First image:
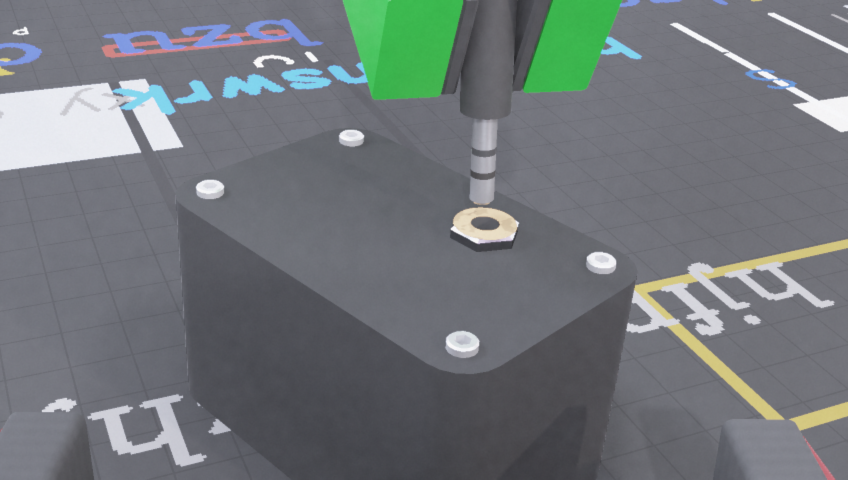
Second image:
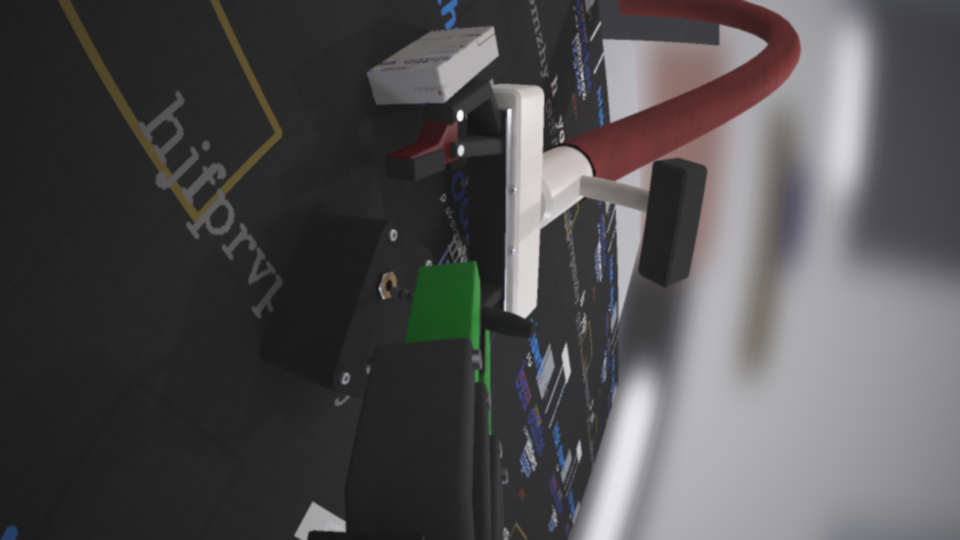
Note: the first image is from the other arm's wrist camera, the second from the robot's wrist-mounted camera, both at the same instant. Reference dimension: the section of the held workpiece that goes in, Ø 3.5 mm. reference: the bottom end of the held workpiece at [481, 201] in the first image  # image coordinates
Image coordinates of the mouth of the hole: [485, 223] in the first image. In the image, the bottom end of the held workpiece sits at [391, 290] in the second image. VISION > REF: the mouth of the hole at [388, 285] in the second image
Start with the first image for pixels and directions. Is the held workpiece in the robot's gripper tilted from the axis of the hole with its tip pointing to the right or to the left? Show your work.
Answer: Tip at [481, 201]
20 mm back along its center line: [487, 68]
If it were straight, that would be at [494, 71]
The difference has a component of 7.7 px to the left
At about 7.41 px/mm, that's 7.7 / 7.41 = 1.0 mm
Its back end leans asin(1.0 / 20) = 3° that way, so its tip points to the right
Answer: right

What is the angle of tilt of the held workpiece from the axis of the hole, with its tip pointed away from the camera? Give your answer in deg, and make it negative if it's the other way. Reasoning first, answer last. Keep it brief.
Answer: If it were straight, the held workpiece would be seen about 62° from end-on
It's seen about 64° from end-on
Its back end leans 64 - 62 = 2° further from the camera, so its tip points nearer to the camera
Answer: -2

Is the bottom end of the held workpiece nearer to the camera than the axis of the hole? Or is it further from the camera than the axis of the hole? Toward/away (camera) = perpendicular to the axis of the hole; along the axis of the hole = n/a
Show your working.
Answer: The first image: tip at [481, 201], hole at [485, 223]
The second image: tip at [391, 290], hole at [388, 285]
Let g be the gap along the axis, d the offset away from the first image's camera, and s the offset to the right in the first image
s ≈ -0.8 mm
In the first image it looks 3.1 mm out along the axis: 0.87 g + 0.49 d = 3.1
In the second image it looks 1.3 mm out along the axis: 0.83 g - 0.51 d - 0.24 s = 1.3
Solving: g = 2.5 mm, d = 1.9 mm
Answer: further

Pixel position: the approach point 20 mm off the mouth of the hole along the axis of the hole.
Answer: [498, 94]

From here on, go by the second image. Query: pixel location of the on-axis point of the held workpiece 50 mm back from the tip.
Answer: [526, 328]

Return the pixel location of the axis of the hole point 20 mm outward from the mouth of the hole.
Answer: [438, 295]

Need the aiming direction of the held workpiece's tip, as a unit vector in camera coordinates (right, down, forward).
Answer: [-0.88, -0.21, 0.43]

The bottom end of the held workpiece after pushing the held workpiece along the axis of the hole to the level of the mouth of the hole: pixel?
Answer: [385, 289]

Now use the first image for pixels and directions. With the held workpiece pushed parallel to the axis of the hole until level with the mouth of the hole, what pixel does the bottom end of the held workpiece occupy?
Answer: [480, 216]

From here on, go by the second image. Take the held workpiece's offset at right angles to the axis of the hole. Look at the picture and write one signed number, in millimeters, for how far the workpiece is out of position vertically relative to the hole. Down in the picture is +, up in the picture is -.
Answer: +1.6 mm

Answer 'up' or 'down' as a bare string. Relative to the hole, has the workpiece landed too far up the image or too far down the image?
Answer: down
